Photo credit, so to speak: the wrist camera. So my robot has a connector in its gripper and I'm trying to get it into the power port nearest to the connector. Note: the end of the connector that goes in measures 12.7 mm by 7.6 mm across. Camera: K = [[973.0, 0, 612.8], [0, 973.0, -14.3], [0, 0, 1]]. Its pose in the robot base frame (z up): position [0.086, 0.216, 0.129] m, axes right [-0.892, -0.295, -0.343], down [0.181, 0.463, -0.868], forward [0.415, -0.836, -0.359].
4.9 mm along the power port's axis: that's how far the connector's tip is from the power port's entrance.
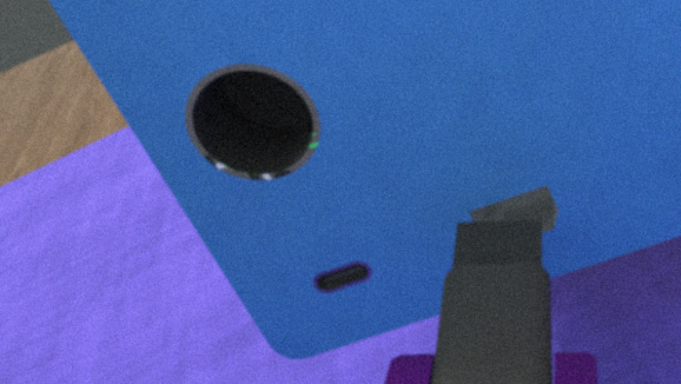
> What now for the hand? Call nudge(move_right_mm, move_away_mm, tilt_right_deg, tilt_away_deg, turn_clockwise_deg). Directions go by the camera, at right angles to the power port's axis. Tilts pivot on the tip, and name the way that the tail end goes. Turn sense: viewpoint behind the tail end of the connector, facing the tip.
nudge(2.3, -0.7, -2, -3, -21)
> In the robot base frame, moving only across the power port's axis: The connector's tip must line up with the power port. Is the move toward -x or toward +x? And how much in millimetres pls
2.2 mm -x
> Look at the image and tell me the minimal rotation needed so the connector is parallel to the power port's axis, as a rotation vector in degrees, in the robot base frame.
[4, 1, 0]
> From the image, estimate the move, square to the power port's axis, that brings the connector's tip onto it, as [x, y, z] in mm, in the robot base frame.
[-2.2, -0.8, -0.5]
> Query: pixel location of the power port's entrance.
(517, 218)
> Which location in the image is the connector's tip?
(500, 240)
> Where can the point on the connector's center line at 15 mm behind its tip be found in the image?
(496, 310)
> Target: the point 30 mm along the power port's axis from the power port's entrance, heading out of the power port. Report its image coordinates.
(505, 355)
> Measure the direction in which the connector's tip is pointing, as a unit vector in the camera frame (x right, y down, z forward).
[-0.07, -0.42, 0.90]
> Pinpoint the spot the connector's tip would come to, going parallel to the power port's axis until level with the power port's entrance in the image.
(502, 220)
